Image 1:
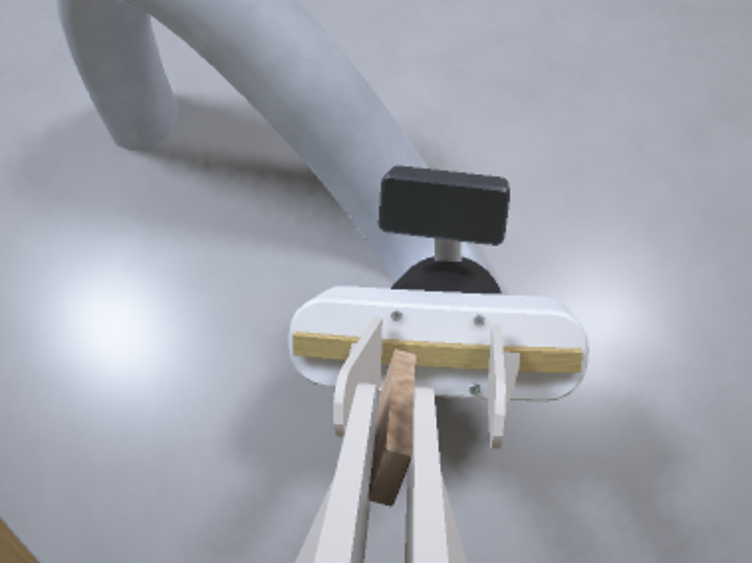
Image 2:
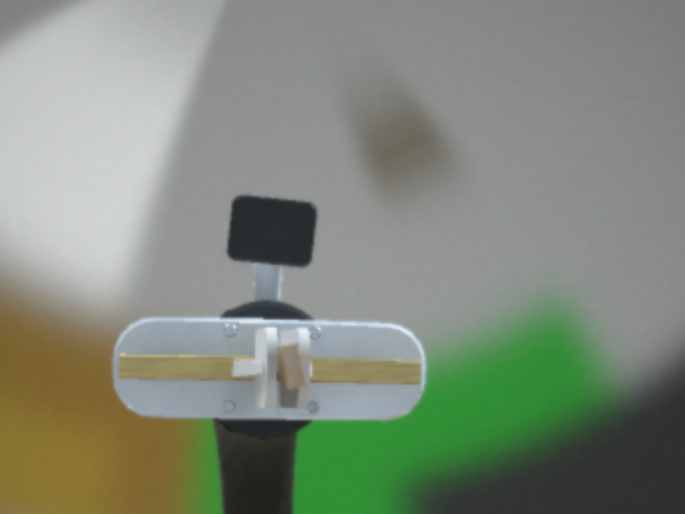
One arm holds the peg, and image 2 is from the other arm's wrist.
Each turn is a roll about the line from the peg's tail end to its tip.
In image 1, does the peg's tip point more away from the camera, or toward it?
Away

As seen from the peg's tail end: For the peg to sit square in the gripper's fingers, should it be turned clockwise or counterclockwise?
Counterclockwise

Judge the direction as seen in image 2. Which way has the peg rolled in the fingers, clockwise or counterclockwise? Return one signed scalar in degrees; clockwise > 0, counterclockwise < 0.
-13
